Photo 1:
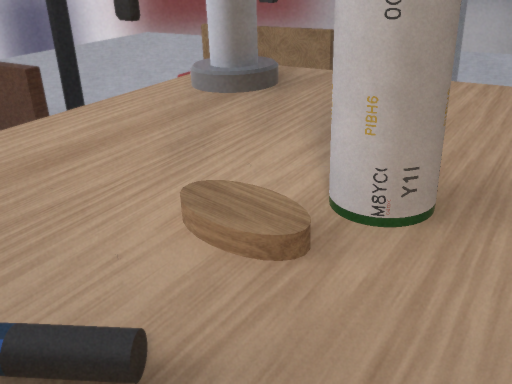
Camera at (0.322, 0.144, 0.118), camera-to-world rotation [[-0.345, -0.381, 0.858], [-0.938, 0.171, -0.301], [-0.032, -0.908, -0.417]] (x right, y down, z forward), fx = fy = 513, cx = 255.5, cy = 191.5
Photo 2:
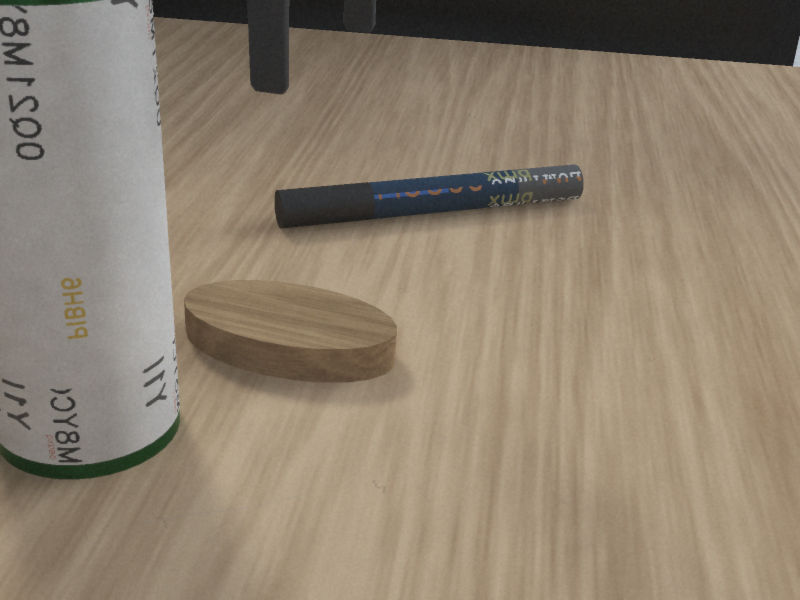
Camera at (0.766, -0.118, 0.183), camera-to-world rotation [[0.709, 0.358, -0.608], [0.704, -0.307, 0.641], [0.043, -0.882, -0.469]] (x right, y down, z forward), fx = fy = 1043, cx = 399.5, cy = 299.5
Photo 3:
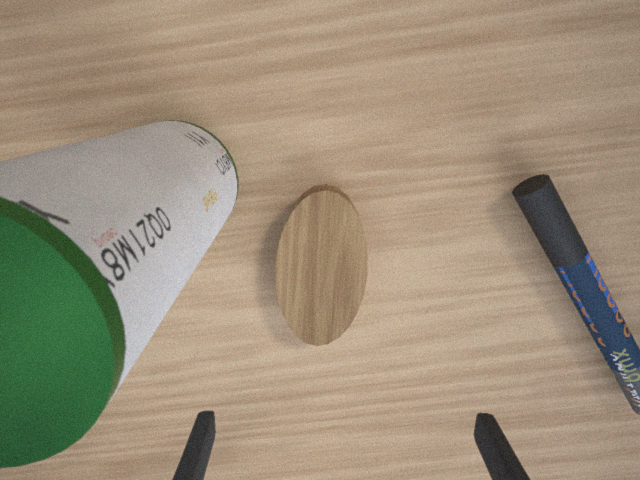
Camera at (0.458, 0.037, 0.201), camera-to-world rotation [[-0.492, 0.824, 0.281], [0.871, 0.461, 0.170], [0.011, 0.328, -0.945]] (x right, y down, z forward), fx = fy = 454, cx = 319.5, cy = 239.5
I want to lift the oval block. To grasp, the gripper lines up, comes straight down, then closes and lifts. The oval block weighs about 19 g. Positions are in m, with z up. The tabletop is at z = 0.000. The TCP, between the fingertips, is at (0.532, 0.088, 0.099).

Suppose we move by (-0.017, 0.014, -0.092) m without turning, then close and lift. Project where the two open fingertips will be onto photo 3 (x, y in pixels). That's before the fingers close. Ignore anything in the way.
(299, 267) and (454, 269)

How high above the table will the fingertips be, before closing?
0.006 m

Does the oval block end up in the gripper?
No

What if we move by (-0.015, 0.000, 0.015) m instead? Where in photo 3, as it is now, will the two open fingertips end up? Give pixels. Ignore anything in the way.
(228, 422) and (531, 424)

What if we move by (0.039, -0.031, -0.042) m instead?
(119, 385) and (311, 387)

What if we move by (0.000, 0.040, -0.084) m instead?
(331, 329) and (485, 331)

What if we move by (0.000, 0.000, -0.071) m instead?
(249, 303) and (419, 305)

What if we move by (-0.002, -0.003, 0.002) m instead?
(205, 417) and (470, 419)
